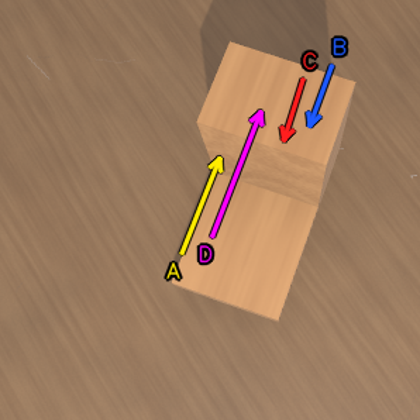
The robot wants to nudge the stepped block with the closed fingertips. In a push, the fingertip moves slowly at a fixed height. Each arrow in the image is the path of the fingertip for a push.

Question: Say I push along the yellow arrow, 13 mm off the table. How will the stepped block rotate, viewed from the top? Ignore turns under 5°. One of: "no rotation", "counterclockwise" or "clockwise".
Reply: clockwise
